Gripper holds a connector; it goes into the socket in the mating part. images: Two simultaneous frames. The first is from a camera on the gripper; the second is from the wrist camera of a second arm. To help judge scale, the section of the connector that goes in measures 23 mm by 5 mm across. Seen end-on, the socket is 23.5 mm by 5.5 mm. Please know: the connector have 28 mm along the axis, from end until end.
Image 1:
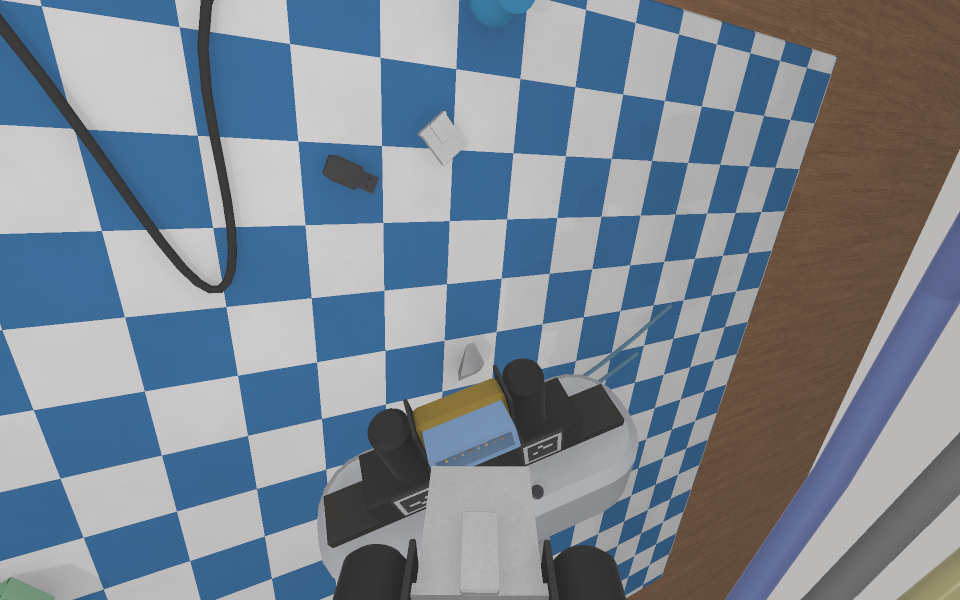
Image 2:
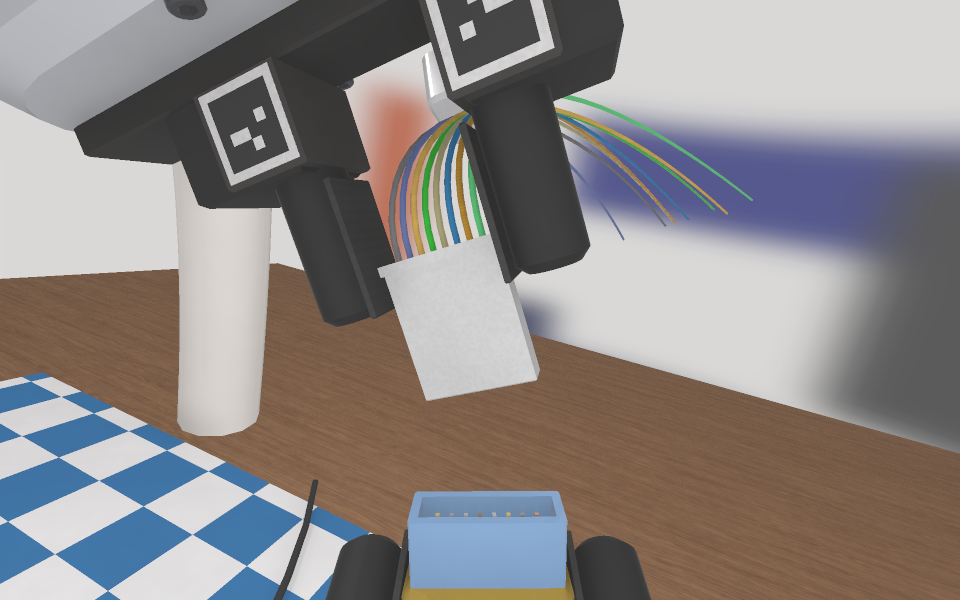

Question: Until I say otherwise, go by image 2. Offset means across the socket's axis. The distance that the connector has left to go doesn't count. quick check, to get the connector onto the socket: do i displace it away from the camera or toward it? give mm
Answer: toward the camera, 12.1 mm

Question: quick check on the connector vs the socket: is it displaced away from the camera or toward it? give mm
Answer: away from the camera, 12.1 mm

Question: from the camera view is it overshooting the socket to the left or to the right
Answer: to the left

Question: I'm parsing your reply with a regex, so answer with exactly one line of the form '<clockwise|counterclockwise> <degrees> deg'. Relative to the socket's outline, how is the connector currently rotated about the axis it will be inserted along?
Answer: clockwise 14.5 deg

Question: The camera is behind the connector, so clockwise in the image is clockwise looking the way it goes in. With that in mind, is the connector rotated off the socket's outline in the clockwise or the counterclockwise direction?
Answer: It's rotated off in the clockwise direction.

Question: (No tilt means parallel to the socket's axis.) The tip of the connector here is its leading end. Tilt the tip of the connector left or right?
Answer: Left

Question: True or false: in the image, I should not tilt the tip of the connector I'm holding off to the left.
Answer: False
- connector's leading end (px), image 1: [480, 472]
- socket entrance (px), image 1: [476, 453]
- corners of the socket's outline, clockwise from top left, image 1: [434, 463], [511, 431], [515, 444], [440, 476]
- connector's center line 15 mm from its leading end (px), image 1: [479, 532]
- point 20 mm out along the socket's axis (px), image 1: [497, 511]
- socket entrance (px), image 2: [487, 506]
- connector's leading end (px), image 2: [482, 386]
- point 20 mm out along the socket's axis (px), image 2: [486, 398]
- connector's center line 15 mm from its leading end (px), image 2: [460, 315]
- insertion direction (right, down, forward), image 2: [0.01, 0.99, 0.16]
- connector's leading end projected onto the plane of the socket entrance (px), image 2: [483, 467]
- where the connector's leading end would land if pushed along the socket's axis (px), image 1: [463, 424]
